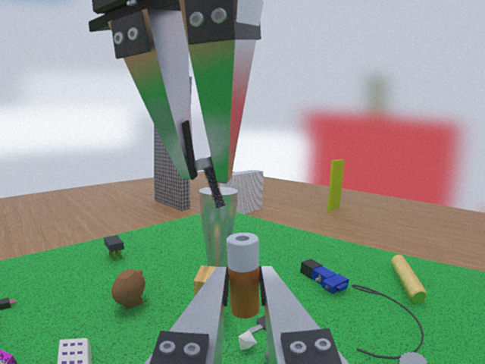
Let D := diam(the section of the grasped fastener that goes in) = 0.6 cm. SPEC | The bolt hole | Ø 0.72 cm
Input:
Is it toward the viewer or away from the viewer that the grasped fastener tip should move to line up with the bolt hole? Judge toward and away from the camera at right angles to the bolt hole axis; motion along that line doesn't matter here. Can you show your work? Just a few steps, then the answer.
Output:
Tip at (221, 207), bolt hole at (242, 238)
Gap along the axis ≈ 17.4 mm
Pushed straight in, it lands at (223, 240)
Its miss has a component of 1.6 px toward the viewer
Scale that way ≈ 0.77 px/mm
Offset = 1.6 / 0.77 = 2.1 mm
Final answer: Away
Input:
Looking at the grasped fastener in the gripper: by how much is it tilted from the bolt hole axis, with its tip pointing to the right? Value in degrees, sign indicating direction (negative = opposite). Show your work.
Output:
Tip at (221, 207)
20 mm back along its center line: (208, 167)
If it were straight, that would be at (218, 166)
The difference has a component of 11.3 px to the left
At about 2.11 px/mm, that's 11.3 / 2.11 = 5.4 mm
Its rear end leans asin(5.4 / 20) = 16° that way, so its tip points to the right
Final answer: 16
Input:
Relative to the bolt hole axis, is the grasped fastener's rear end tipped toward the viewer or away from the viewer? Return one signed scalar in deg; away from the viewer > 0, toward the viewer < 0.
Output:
10
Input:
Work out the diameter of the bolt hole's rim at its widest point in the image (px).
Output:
14 px
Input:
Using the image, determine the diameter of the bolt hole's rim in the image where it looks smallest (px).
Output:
5 px
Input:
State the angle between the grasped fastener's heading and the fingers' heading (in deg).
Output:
31 deg
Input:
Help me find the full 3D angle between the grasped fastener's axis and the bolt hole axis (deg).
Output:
18 deg
